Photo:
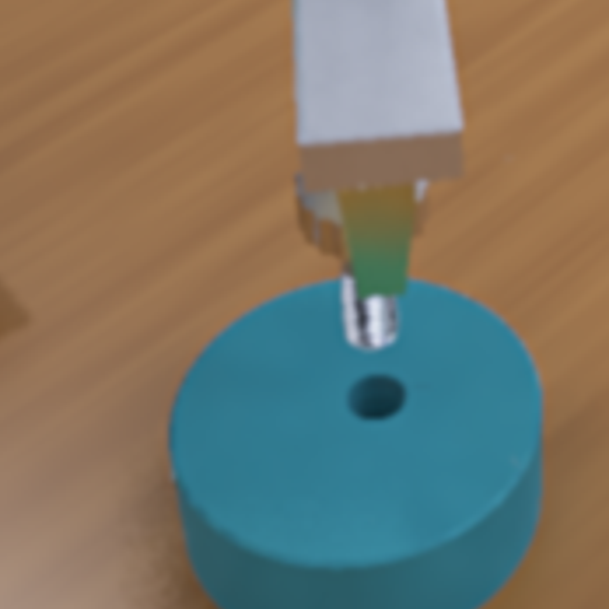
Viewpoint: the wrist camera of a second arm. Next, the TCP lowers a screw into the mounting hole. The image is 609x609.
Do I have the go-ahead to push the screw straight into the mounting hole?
Yes. It's lined up and straight, so push it straight in.

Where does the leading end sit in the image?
(371, 331)

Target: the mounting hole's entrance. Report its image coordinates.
(376, 397)

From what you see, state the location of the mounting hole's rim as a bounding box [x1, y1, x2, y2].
[346, 374, 406, 420]

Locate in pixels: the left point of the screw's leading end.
(346, 333)

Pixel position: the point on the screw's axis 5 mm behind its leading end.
(369, 301)

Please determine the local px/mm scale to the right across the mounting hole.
8.4

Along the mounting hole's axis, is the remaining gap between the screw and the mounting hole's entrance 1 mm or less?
No

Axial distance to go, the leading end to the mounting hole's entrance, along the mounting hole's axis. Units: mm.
11.7 mm

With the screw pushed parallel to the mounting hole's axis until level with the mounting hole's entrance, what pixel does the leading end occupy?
(376, 396)
